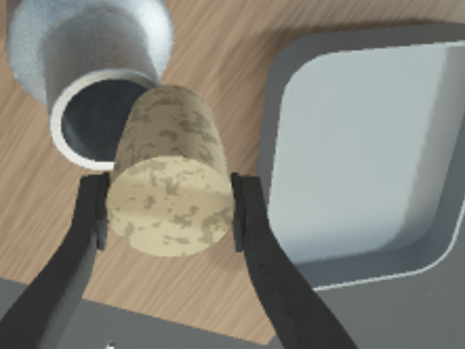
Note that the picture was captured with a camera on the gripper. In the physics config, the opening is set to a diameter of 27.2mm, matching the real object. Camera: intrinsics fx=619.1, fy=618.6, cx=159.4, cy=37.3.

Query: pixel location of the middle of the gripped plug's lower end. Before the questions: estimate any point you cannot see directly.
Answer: (170, 119)

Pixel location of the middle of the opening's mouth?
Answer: (110, 121)

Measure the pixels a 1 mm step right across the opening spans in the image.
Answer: 3.7

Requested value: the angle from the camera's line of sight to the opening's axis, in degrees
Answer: 35

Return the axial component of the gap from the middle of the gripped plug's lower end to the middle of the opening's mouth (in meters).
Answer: 0.0026

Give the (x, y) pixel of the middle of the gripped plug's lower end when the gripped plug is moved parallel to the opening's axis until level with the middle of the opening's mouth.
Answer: (168, 114)

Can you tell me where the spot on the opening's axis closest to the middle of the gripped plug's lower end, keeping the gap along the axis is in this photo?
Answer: (112, 127)

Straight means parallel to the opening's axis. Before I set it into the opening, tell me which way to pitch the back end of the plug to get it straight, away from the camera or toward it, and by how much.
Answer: Away from the camera by 4°

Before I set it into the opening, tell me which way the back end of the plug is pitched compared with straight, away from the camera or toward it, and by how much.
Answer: Toward the camera by 4°

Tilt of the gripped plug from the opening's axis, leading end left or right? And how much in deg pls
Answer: 12° right

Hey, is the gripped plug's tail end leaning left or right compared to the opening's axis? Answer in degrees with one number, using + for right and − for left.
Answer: -12

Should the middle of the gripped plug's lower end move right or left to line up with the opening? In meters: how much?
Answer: 0.0156 m left
